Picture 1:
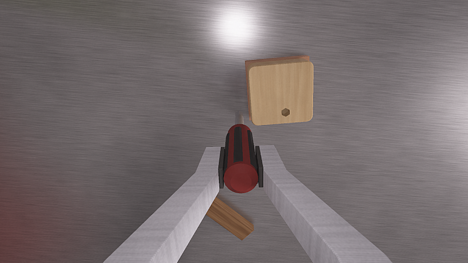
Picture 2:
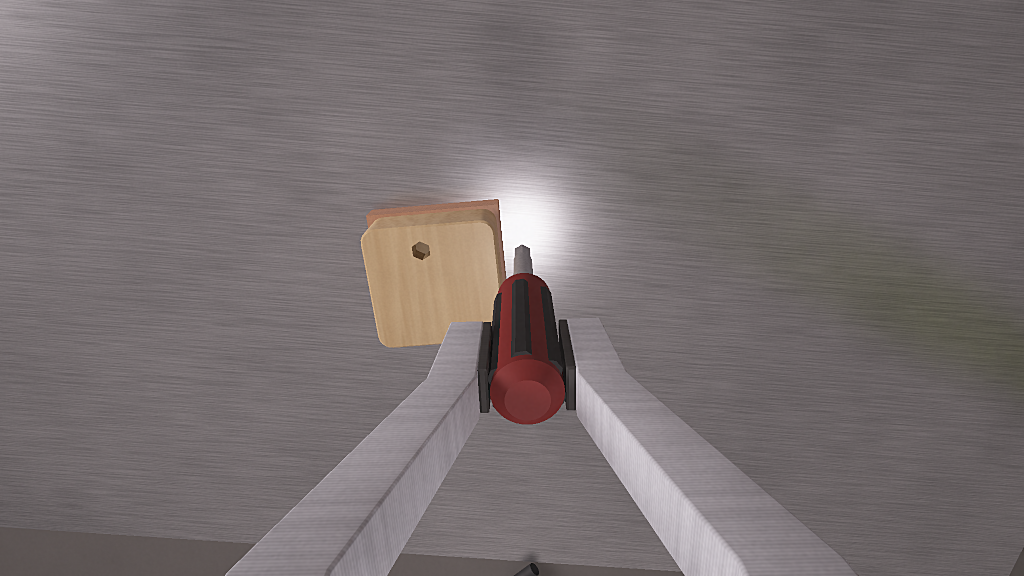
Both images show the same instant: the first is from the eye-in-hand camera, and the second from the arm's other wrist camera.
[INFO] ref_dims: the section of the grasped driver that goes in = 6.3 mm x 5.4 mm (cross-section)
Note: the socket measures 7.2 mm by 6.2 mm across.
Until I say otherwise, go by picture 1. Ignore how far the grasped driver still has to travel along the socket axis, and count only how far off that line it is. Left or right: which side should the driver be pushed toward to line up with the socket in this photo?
right
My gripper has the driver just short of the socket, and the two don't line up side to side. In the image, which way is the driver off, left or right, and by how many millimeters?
Left, 34.6 mm
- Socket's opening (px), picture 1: (285,112)
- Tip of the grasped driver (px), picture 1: (239,114)
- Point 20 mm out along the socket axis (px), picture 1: (290,120)
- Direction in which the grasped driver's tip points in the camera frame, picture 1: [0.01, -0.36, 0.93]
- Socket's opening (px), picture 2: (421,250)
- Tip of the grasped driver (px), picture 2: (522,252)
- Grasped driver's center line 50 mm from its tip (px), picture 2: (524,307)
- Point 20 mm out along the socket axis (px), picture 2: (411,269)
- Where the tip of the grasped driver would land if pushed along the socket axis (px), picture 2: (522,249)
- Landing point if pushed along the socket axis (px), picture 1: (239,113)
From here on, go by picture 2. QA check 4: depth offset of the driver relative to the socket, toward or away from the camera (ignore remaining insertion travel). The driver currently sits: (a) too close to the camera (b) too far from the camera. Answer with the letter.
a
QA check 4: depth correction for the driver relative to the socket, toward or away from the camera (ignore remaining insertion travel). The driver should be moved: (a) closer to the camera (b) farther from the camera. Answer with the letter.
b
